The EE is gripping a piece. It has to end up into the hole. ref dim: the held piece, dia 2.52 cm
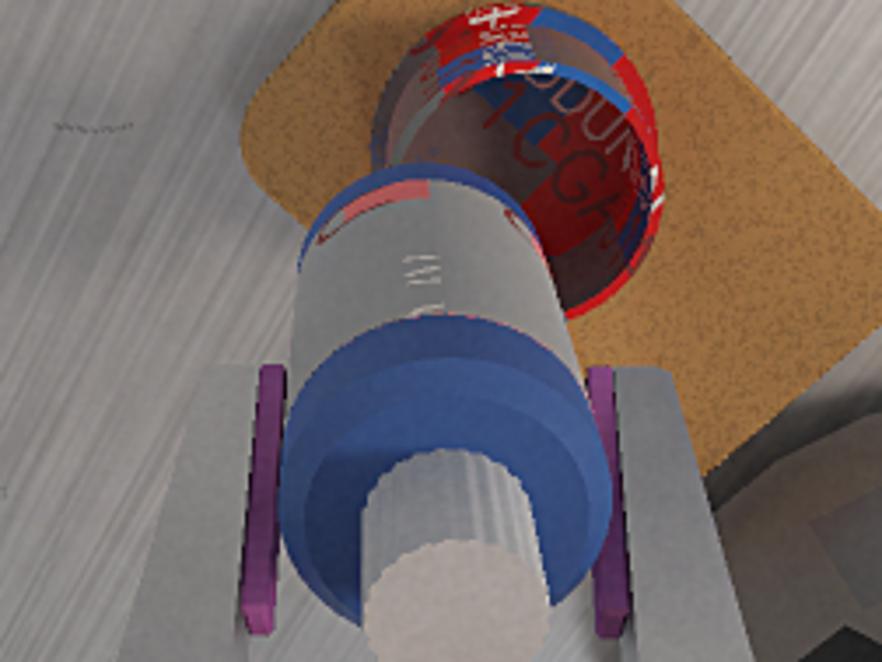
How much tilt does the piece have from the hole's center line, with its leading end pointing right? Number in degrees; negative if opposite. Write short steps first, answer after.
Leading end at (420, 274)
50 mm back along its center line: (448, 538)
If it were straight, that would be at (423, 522)
The difference has a component of 22.6 px right
At about 13.78 px/mm, that's 22.6 / 13.78 = 1.6 mm
Its tail end leans asin(1.6 / 50) = 2° that way, so its leading end points left
Answer: -2
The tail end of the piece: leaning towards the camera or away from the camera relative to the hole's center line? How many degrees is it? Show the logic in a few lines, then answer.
Leading end at (420, 274)
50 mm back along its center line: (448, 538)
If it were straight, that would be at (423, 522)
The difference has a component of 18.6 px away from the camera
At about 11.91 px/mm, that's 18.6 / 11.91 = 1.6 mm
Its tail end leans asin(1.6 / 50) = 2° that way, so its leading end points towards the camera
Answer: Away, 2°
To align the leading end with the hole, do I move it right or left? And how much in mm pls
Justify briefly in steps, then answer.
Leading end at (420, 274), hole at (523, 200)
Gap along the axis ≈ 9.9 mm
Pushed straight in, it lands at (419, 242)
Its miss has a component of 107.9 px left
Scale that way ≈ 9.29 px/mm
Offset = 107.9 / 9.29 = 11.6 mm
Answer: Right, 11.6 mm
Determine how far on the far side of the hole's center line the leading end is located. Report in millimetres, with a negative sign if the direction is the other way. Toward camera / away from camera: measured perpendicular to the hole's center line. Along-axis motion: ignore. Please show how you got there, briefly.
Leading end at (420, 274), hole at (523, 200)
Gap along the axis ≈ 9.9 mm
Pushed straight in, it lands at (419, 242)
Its miss has a component of 28.9 px away from the camera
Scale that way ≈ 8.83 px/mm
Offset = 28.9 / 8.83 = 3.3 mm
Answer: 3.3
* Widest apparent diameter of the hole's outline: 259 px
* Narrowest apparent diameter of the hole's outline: 243 px
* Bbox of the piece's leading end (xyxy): [317, 176, 522, 367]
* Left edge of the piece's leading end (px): (318, 287)
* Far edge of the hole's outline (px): (534, 318)
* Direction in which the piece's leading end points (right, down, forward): [-0.02, -0.47, 0.88]
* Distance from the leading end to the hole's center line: 12.1 mm
